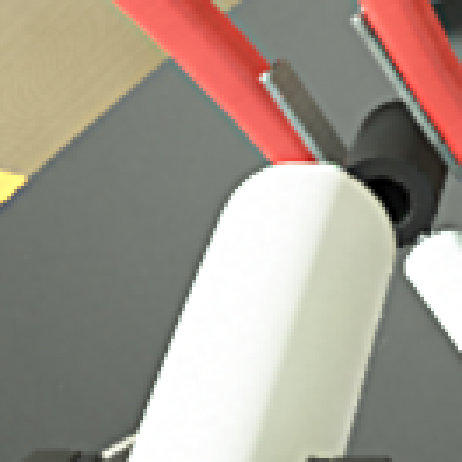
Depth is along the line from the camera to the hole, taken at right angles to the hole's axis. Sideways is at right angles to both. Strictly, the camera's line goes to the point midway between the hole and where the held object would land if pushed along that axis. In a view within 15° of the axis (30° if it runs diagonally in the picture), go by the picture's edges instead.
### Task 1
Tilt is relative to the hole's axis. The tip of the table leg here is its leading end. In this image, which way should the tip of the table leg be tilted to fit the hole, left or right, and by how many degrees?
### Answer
Right, 3 degrees
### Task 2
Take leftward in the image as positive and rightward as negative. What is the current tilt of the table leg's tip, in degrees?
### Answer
3°
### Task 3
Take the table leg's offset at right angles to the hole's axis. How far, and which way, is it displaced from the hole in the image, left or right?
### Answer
9 mm left
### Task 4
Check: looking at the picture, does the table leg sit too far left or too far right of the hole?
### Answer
Too far left
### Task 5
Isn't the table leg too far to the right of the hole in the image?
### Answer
No
